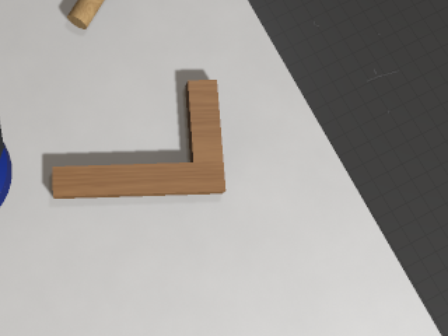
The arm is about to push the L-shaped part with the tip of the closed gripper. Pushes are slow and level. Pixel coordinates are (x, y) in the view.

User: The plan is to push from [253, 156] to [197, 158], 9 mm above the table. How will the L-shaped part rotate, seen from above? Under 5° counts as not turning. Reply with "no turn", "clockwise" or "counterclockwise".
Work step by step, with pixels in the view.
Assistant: In the view, it goes mostly left.
The center of mass is at [160, 160].
The push's line passes through the center of mass.
Pushing left, through the center of mass, slides it with almost no turn.
Answer: no turn
